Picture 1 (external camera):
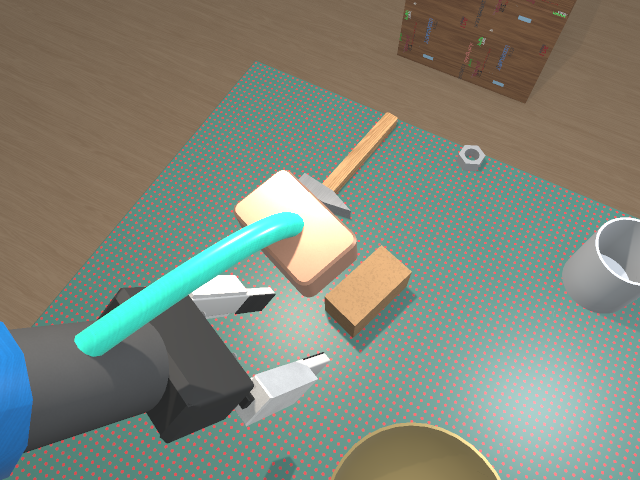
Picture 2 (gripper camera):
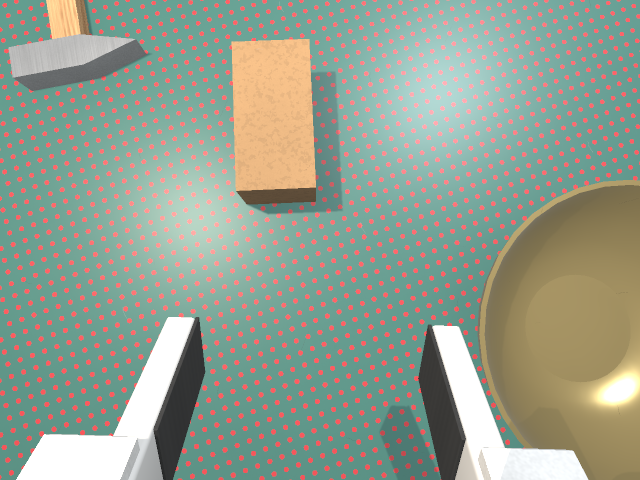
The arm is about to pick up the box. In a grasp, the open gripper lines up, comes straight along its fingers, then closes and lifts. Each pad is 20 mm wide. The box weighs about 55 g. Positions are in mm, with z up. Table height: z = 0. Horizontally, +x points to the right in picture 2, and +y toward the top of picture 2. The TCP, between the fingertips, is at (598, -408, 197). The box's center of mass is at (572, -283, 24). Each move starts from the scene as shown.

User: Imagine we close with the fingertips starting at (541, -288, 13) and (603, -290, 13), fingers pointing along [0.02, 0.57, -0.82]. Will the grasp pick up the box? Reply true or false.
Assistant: true

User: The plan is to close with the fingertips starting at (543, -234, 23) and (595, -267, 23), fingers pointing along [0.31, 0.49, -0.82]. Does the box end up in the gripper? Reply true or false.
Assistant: false

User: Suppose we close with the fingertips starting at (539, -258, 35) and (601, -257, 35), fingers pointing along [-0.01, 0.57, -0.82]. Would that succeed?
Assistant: Yes

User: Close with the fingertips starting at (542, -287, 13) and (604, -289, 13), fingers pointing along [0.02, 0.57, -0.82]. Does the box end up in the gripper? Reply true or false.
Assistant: true

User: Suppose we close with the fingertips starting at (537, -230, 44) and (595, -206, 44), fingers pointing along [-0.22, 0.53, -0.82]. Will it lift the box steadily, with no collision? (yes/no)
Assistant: no

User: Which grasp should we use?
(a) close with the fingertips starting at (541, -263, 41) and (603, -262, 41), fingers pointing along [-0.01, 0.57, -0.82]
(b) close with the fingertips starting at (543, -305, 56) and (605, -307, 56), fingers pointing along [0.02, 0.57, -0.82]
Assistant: (a)
